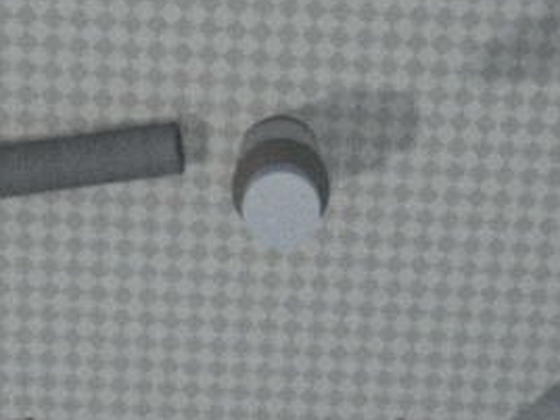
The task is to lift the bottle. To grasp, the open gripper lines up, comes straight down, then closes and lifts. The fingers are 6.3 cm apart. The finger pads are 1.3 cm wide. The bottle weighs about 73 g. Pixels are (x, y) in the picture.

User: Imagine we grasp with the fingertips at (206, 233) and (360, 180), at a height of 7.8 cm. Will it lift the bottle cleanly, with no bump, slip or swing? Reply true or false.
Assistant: true
